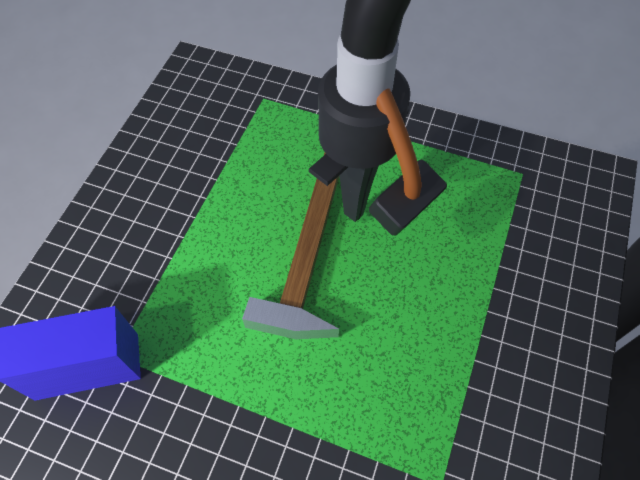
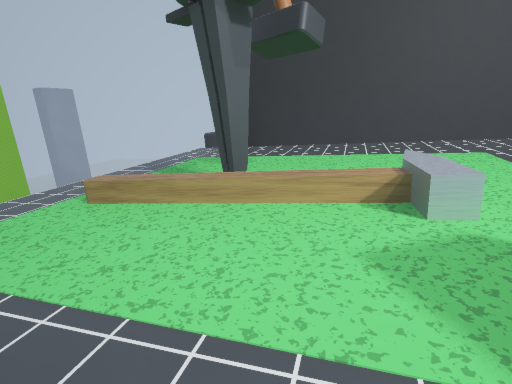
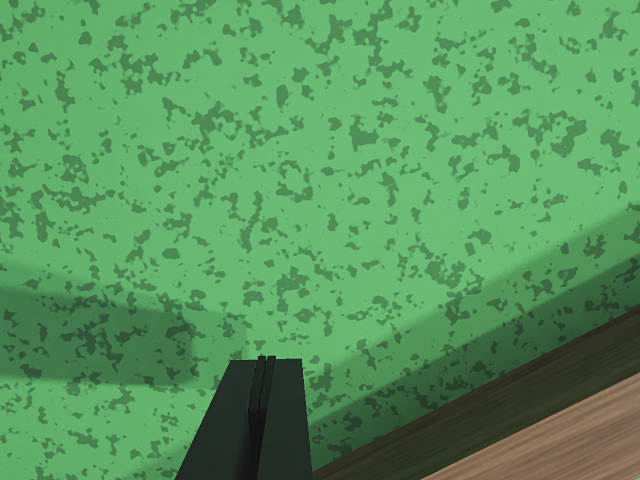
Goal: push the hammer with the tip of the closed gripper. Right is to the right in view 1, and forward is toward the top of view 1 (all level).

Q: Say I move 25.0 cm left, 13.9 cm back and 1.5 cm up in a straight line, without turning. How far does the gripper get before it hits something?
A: About 2.4 cm
